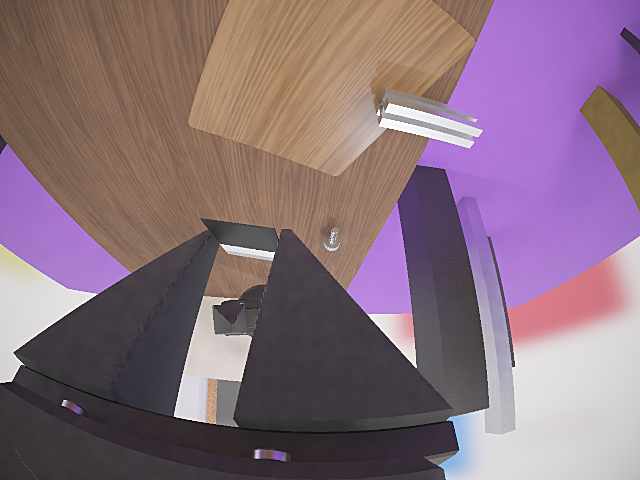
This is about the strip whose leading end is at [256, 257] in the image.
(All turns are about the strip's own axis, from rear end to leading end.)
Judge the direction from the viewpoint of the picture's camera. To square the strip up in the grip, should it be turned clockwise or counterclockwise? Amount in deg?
counterclockwise, 9 degrees
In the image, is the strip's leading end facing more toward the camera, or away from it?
away
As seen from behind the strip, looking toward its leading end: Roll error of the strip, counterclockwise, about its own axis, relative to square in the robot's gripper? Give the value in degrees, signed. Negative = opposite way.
-9
